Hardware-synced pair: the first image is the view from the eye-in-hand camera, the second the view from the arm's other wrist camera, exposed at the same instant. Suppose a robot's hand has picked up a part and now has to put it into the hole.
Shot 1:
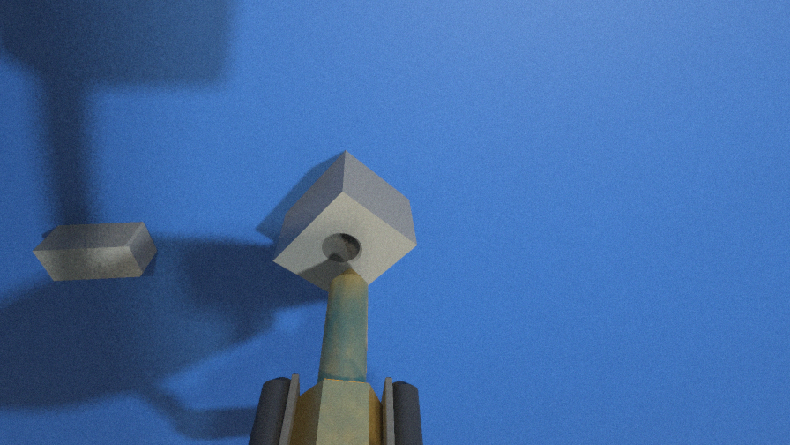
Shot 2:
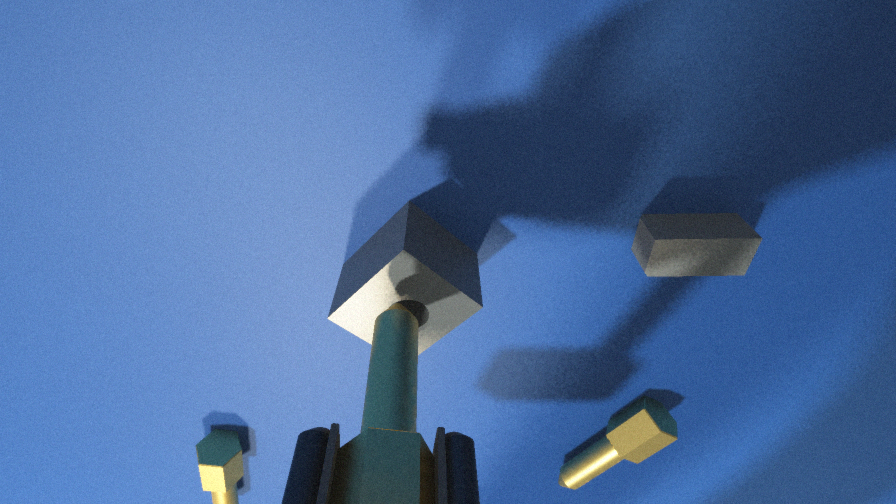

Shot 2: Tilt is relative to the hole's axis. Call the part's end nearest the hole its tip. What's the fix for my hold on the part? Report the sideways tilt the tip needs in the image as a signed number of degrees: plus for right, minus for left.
2°
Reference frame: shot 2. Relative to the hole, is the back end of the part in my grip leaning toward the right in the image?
Yes
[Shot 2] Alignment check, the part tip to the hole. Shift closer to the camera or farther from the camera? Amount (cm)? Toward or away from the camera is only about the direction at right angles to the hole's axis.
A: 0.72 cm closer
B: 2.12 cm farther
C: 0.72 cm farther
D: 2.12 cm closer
C
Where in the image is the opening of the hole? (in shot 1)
(340, 249)
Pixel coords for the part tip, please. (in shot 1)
(350, 271)
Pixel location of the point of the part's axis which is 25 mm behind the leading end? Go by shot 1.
(345, 329)
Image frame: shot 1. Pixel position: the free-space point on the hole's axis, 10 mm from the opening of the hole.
(339, 269)
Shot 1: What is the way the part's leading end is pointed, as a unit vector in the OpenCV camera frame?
[-0.03, -0.58, 0.81]
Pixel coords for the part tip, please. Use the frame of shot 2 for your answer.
(397, 306)
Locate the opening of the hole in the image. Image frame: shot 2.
(408, 316)
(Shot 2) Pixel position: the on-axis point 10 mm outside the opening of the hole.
(407, 339)
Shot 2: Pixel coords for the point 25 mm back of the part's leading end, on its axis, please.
(393, 371)
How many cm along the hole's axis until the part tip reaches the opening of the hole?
0.34 cm
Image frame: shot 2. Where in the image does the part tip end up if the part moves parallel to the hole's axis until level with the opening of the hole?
(398, 299)
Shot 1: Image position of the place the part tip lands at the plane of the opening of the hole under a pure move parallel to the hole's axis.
(350, 265)
